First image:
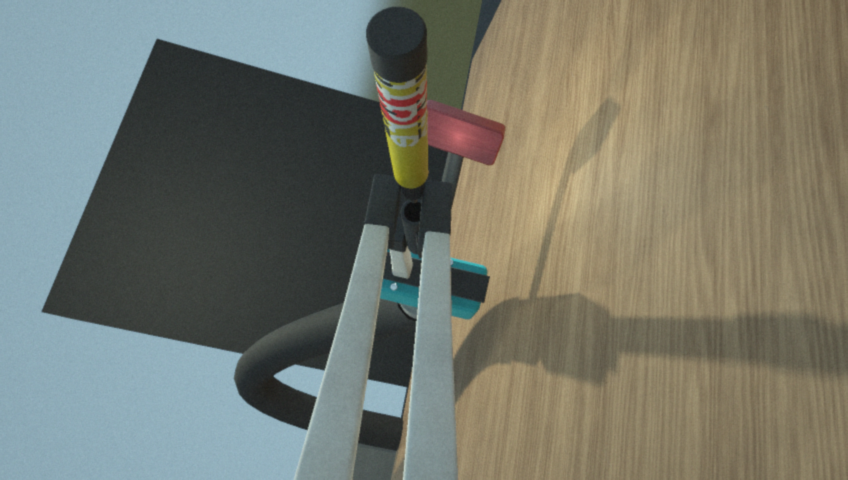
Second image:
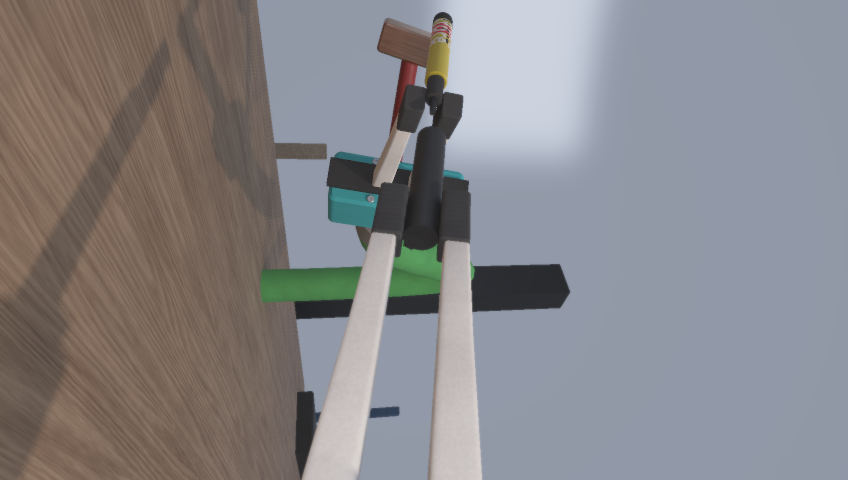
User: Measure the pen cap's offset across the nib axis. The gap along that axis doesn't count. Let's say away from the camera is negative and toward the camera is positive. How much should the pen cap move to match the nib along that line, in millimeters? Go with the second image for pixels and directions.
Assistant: -2.1 mm
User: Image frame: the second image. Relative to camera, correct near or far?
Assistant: Far
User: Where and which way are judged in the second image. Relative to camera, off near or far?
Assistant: Near
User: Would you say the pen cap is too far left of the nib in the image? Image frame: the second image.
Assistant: No
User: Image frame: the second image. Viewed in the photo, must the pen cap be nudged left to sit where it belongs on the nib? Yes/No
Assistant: Yes
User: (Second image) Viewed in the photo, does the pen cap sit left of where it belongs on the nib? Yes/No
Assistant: No
